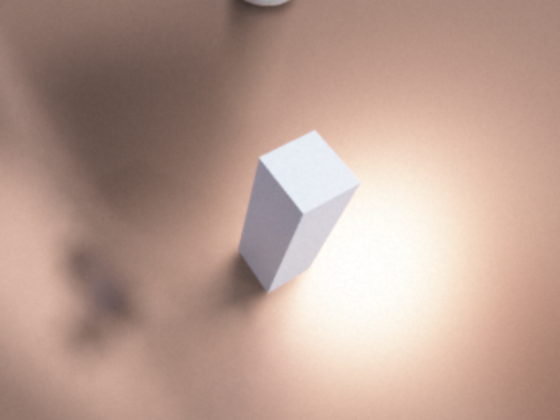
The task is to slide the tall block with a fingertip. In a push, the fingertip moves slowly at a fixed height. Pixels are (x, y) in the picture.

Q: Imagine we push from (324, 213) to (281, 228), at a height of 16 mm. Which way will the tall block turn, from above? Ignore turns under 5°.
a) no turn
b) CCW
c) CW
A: b
